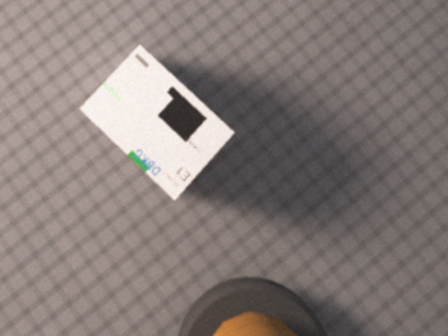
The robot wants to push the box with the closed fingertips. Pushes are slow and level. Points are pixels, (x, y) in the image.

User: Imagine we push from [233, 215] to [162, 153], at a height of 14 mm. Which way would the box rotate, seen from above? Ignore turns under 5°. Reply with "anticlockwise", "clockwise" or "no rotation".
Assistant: clockwise
